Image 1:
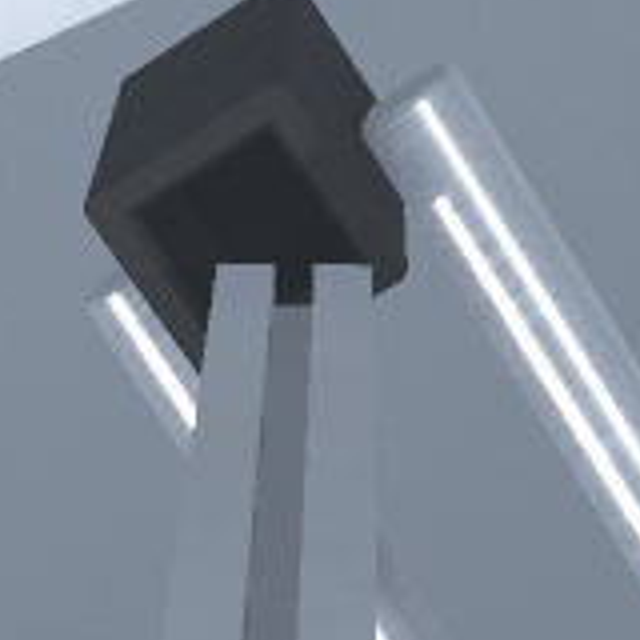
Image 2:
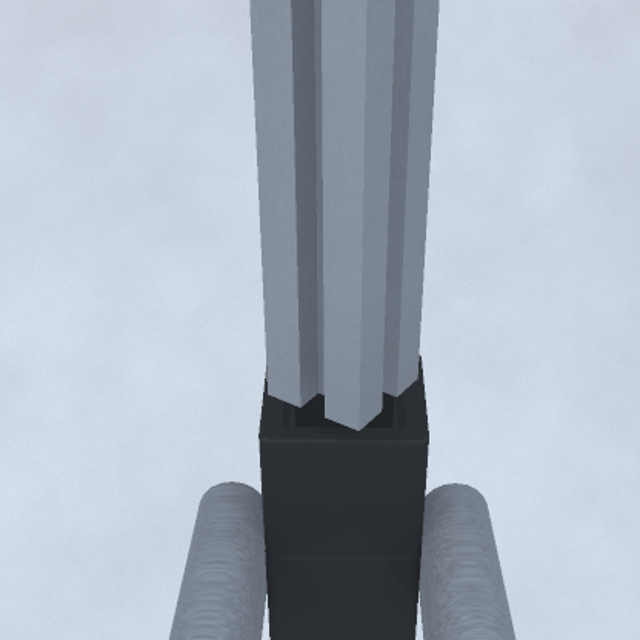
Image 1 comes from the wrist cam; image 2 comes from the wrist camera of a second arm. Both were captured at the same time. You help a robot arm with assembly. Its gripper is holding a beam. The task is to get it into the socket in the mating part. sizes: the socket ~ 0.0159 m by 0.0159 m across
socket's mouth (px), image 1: (246, 239)
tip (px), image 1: (293, 337)
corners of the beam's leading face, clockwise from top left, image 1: (217, 263), (371, 265), (368, 409), (217, 407)
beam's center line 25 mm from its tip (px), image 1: (287, 430)
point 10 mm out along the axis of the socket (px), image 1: (242, 270)
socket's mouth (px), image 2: (344, 392)
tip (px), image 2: (343, 386)
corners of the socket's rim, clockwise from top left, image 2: (293, 362), (395, 363), (399, 423), (288, 423)
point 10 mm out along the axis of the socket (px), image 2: (344, 334)
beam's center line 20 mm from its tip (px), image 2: (344, 256)
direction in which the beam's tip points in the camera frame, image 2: [0.00, 0.79, 0.61]
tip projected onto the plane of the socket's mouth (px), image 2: (343, 428)
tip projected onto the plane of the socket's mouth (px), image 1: (295, 313)
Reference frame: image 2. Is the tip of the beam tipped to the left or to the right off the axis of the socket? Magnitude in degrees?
0 deg
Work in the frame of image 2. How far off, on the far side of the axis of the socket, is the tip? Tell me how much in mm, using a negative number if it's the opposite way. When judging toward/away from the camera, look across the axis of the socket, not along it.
-9.1
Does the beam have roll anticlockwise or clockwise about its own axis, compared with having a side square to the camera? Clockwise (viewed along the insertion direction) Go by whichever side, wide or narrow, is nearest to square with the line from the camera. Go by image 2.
clockwise
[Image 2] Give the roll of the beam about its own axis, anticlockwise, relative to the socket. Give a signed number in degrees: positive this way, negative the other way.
-34
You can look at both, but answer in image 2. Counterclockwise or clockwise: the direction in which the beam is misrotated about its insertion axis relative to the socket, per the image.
clockwise
